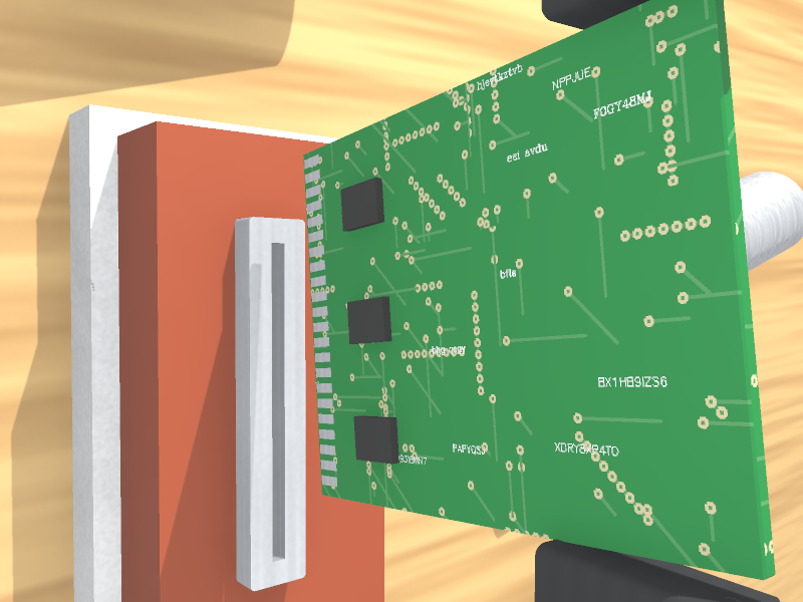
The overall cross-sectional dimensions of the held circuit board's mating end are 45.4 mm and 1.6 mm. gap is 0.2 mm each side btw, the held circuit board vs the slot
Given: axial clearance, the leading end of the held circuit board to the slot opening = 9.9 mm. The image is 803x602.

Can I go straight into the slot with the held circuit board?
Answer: No. Tilt the held circuit board's tail end 6° down in the image and 2° away from the camera, pivoting on its leading end. Move the held circuit board 0.0117 m down in the image and 0.0023 m away from the camera. Then slide it straight in.

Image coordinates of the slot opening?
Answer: (278, 402)

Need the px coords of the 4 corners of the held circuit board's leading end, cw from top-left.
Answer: (302, 157), (312, 159), (331, 490), (321, 492)

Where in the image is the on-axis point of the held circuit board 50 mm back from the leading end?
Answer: (633, 283)

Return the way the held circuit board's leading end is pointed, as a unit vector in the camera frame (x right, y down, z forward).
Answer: [-0.61, 0.09, 0.79]

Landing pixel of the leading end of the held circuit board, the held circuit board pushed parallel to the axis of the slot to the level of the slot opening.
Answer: (278, 319)

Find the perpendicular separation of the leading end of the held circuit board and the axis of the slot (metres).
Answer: 0.0120 m
